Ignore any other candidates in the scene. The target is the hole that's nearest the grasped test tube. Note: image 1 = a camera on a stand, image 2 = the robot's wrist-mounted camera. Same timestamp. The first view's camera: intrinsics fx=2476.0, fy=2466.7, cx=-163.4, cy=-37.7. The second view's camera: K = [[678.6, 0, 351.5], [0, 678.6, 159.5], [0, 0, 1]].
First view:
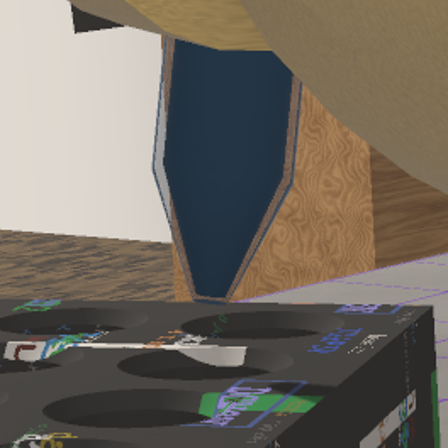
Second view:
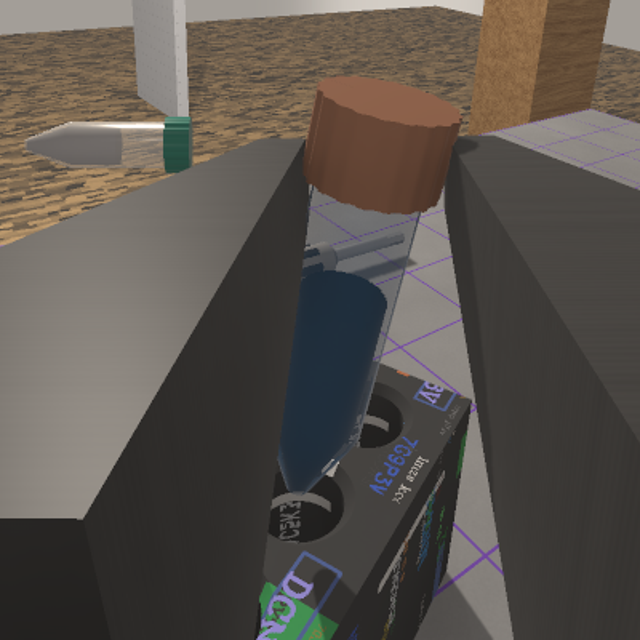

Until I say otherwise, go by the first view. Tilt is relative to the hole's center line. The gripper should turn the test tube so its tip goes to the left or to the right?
So the tip goes to the right.
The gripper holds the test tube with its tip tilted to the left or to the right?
The tip is tilted to the left.
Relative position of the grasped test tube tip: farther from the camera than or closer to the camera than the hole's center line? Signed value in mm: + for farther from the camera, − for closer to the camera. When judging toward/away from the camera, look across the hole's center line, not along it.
-5
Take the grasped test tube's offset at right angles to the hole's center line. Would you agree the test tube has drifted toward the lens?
Yes
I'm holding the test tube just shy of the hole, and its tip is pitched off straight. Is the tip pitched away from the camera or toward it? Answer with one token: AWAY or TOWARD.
TOWARD
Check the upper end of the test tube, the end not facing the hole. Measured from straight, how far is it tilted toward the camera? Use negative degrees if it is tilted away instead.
-2.0°
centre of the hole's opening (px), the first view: (205, 362)
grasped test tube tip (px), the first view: (210, 301)
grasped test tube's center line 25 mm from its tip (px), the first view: (230, 94)
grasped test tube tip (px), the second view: (297, 485)
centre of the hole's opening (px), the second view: (300, 495)
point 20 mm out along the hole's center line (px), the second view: (303, 412)
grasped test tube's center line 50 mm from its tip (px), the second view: (355, 244)
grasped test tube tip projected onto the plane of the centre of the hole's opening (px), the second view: (296, 519)
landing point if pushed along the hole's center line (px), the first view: (213, 371)
